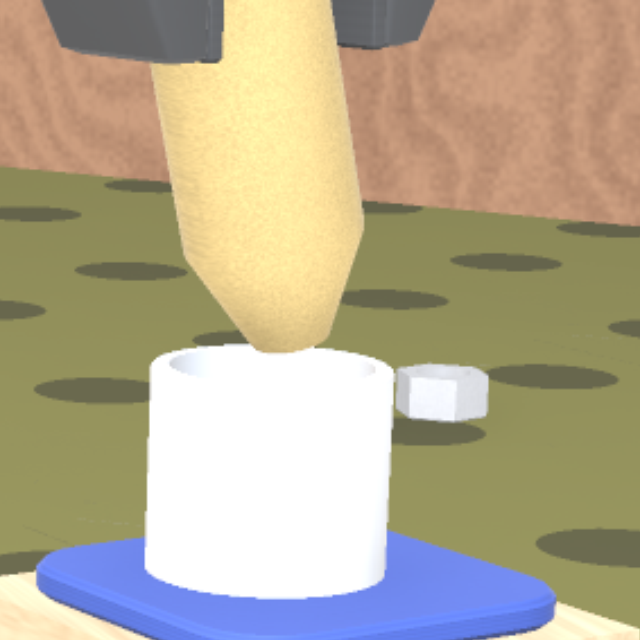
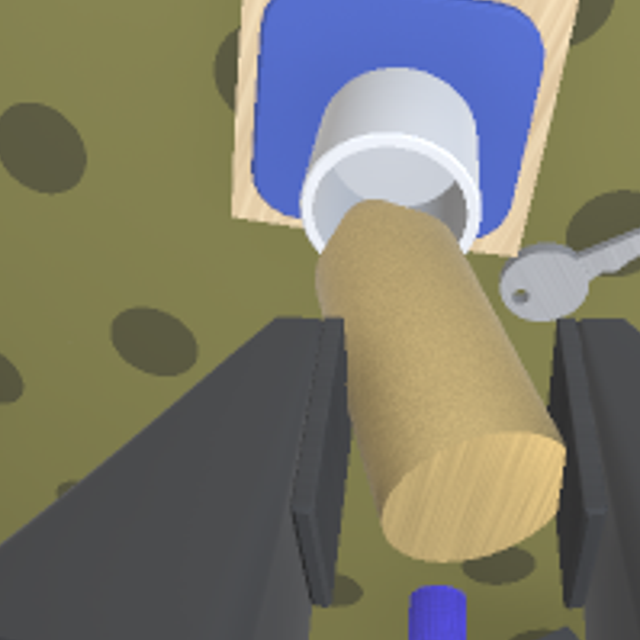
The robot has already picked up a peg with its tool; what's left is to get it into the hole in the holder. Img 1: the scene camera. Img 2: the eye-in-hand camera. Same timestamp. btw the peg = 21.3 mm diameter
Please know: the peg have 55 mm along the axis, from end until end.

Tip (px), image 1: (290, 337)
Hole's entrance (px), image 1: (272, 365)
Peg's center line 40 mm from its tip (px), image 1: (237, 15)
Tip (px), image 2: (370, 224)
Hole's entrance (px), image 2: (389, 214)
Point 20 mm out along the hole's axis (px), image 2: (380, 294)
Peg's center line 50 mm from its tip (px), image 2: (466, 466)
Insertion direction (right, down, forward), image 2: [0.02, -0.47, 0.88]
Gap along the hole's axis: 3.1 mm
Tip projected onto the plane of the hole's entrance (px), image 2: (372, 213)
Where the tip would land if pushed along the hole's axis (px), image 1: (289, 363)
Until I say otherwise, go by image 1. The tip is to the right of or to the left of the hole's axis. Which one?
Right
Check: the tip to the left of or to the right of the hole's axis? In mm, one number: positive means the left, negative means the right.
-2.0
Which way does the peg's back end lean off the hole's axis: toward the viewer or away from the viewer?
Toward
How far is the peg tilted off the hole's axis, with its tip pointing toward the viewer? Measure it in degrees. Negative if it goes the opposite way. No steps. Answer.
-12
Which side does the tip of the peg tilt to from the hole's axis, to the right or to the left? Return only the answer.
Right
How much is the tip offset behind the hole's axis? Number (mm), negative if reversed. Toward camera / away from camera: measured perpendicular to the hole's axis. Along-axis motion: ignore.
1.9
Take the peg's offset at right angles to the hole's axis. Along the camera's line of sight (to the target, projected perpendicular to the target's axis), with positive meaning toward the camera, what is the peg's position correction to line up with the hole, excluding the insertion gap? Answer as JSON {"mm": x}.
{"mm": 1.9}
